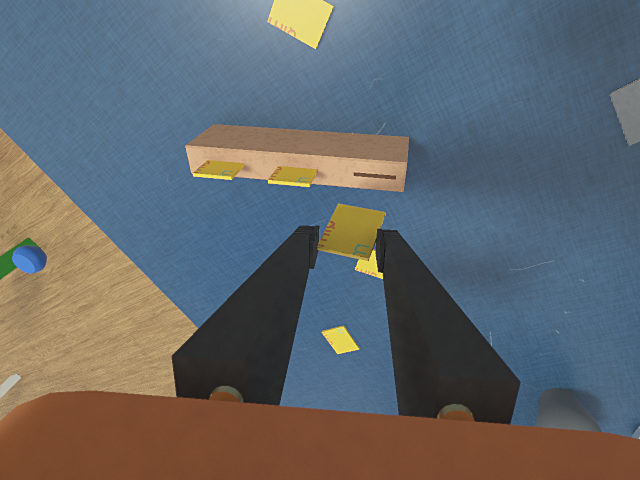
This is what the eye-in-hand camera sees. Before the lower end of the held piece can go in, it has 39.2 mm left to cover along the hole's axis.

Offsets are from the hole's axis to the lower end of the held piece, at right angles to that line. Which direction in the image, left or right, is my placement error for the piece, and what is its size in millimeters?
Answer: Left, 2.6 mm
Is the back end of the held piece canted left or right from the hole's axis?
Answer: Left
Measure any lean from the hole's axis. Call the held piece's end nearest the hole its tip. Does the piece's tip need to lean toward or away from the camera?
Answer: It needs to lean away from the camera.
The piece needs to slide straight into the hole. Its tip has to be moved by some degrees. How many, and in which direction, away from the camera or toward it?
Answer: 11 degrees, away from the camera.
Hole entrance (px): [374, 175]
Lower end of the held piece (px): [361, 209]
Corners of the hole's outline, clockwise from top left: [353, 172], [396, 175], [395, 179], [353, 176]
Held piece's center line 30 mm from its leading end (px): [343, 251]
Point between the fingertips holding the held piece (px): [347, 239]
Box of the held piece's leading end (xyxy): [338, 203, 385, 215]
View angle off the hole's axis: 25 degrees
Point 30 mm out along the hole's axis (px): [368, 200]
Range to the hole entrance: 22.7 cm
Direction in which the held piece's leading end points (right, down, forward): [0.34, -0.68, 0.65]
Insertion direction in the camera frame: [0.21, -0.56, 0.80]
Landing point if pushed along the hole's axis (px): [370, 175]
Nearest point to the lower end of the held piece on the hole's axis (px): [366, 209]
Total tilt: 13 degrees
